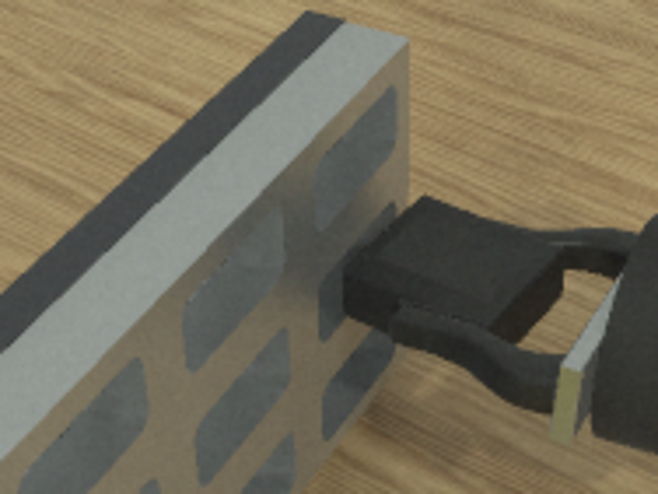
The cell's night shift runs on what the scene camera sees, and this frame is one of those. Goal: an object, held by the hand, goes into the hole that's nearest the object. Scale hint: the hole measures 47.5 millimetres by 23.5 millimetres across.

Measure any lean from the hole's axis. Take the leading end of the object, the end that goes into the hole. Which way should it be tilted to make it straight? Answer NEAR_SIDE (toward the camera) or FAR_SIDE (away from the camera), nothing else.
NEAR_SIDE

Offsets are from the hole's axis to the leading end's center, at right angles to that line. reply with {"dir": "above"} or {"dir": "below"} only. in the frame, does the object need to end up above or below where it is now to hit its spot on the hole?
{"dir": "below"}

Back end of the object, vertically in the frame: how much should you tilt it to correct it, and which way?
4°, up

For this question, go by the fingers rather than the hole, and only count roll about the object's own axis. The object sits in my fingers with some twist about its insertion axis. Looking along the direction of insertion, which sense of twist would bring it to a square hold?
Clockwise

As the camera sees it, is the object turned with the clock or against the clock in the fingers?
against
